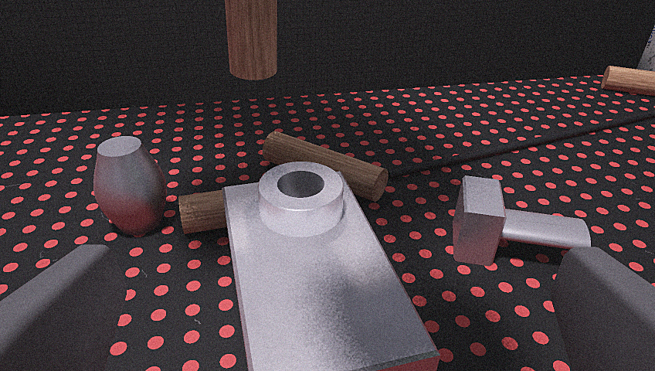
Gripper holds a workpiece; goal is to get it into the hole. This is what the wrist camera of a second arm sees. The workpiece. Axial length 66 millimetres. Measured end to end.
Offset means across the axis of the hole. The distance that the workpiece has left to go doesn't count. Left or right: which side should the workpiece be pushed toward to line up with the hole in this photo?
right

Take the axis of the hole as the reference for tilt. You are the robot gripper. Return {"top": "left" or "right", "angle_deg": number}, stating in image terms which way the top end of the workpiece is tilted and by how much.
{"top": "right", "angle_deg": 2}

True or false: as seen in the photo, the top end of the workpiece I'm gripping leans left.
False

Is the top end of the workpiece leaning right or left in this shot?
Right.

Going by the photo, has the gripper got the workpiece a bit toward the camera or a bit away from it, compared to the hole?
A bit away from the camera, 23.9 mm.

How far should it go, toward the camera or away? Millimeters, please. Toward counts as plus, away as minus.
+23.9 mm

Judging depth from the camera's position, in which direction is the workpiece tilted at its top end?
Toward the camera's position
